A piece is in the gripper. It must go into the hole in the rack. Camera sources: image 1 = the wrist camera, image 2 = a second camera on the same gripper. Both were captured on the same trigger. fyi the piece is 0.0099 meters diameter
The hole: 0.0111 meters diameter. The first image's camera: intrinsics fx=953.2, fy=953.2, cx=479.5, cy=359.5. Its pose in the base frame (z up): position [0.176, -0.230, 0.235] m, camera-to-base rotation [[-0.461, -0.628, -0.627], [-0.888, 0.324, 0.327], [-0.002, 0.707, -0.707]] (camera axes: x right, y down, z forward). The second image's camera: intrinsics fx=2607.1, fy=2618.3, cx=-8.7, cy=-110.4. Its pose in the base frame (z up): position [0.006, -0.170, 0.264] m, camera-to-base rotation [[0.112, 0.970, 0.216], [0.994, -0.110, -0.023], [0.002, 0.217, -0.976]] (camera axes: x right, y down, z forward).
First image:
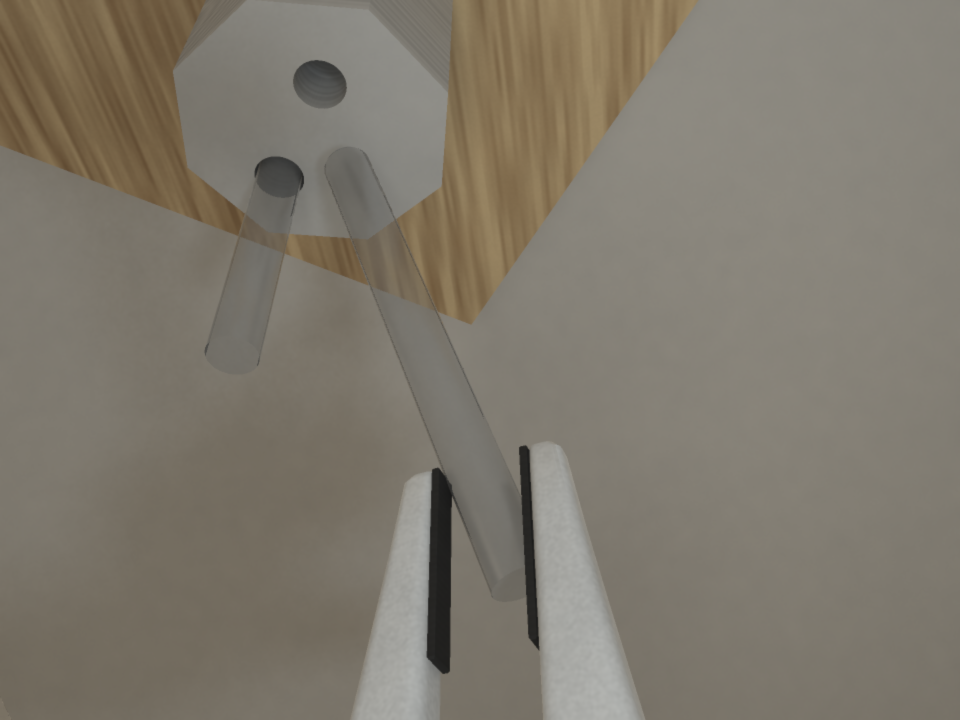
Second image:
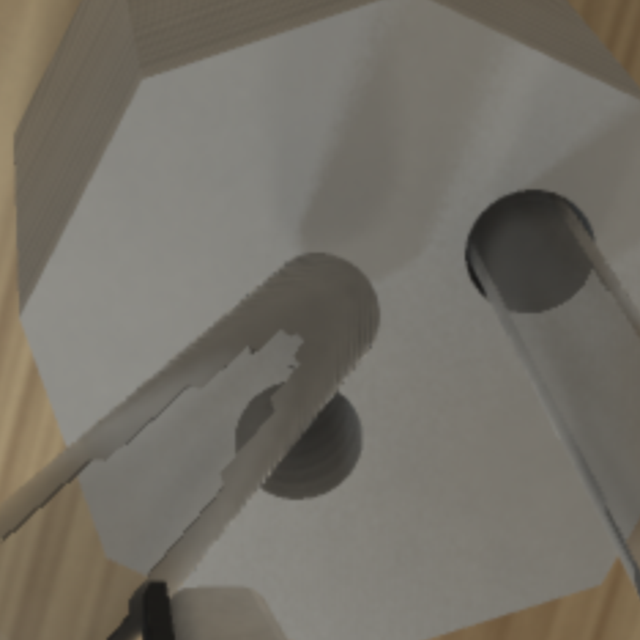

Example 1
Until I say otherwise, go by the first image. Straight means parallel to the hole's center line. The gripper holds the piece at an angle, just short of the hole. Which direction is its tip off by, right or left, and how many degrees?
Left, 20 degrees
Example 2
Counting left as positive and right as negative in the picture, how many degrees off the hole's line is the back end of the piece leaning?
-20°
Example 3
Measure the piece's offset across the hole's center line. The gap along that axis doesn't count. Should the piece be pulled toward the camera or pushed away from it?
pulled
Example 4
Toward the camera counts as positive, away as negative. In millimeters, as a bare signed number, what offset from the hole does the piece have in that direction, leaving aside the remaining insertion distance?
-12.2
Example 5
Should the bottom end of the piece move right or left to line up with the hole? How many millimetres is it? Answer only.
left, 8.6 mm
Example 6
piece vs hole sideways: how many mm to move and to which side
8.6 mm, left
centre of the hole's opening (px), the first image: [319, 84]
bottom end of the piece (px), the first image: [346, 164]
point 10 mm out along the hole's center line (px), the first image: [313, 110]
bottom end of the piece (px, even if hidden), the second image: [321, 311]
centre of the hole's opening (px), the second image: [298, 440]
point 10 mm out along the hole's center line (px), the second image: [312, 491]
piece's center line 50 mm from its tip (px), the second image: [191, 445]
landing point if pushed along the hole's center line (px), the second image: [309, 276]
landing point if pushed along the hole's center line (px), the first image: [349, 143]
